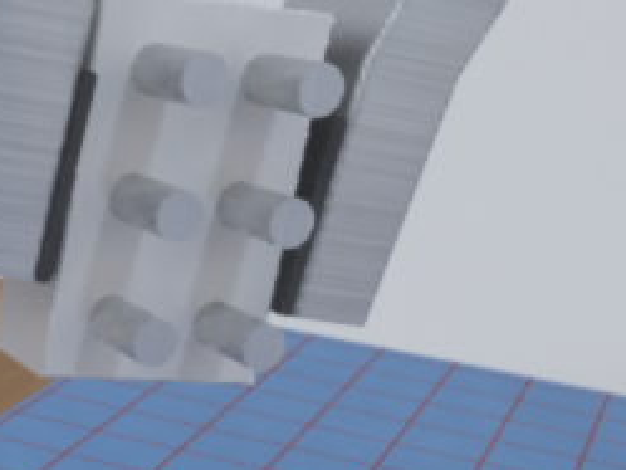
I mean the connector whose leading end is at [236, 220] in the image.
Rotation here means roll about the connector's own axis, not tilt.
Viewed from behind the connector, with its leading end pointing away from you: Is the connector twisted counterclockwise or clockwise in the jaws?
clockwise
